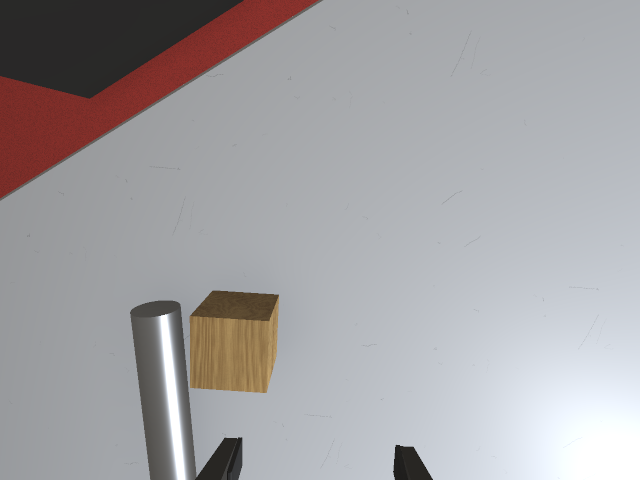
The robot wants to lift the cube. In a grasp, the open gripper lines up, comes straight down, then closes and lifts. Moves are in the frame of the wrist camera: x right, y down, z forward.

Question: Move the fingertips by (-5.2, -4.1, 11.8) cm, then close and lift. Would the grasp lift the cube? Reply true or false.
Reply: true
